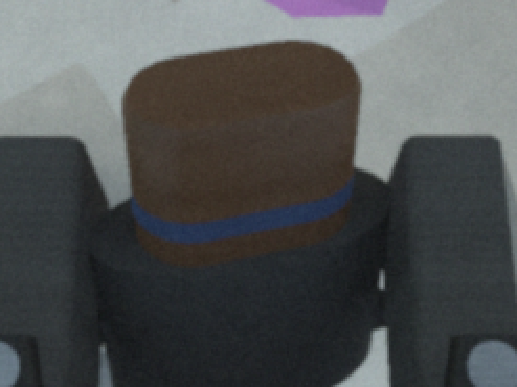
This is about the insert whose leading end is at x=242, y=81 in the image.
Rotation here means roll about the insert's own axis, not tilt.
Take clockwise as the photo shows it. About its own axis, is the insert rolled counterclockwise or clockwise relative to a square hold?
counterclockwise
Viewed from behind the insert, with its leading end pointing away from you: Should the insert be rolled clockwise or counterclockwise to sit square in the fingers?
counterclockwise
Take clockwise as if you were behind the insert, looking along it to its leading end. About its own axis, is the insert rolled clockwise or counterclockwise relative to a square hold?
clockwise
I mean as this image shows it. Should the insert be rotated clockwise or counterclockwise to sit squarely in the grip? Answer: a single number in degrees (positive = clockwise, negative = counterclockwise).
16
